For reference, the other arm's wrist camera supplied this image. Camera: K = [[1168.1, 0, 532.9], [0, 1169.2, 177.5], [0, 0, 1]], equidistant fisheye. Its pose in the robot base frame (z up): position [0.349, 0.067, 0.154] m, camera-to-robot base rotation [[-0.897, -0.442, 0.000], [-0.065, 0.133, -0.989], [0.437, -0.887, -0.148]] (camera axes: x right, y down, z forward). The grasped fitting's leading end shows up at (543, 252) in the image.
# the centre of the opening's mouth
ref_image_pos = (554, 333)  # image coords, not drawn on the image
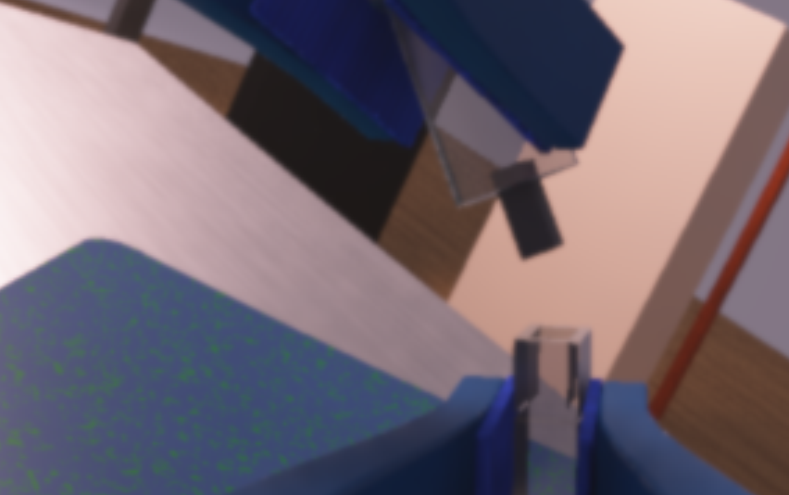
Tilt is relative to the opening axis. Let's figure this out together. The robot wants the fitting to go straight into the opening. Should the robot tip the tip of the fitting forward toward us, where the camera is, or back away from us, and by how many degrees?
Back away from us, 6 degrees.

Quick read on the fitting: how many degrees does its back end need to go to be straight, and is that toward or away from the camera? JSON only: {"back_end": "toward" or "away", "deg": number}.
{"back_end": "toward", "deg": 6}

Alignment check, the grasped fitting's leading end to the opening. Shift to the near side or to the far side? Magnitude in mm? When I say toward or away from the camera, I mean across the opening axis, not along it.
1.4 mm to the far side

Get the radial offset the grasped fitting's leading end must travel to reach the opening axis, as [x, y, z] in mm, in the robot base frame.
[-1.6, -1.5, 0.6]

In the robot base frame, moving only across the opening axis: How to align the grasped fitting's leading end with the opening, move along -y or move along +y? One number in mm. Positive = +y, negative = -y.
-1.5

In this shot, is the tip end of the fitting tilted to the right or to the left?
It's tilted to the right.

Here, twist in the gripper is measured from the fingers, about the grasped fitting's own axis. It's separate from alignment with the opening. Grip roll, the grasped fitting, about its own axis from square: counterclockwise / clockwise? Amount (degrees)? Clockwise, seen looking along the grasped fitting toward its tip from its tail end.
32° counterclockwise

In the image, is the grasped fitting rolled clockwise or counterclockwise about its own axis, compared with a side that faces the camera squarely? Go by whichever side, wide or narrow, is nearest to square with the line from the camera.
clockwise
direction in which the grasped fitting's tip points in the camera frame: [0.34, 0.94, -0.04]
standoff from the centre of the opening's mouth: 12.2 mm
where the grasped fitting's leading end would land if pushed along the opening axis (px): (542, 334)
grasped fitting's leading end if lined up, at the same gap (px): (555, 251)
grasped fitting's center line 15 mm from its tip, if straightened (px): (545, 149)
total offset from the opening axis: 2.3 mm
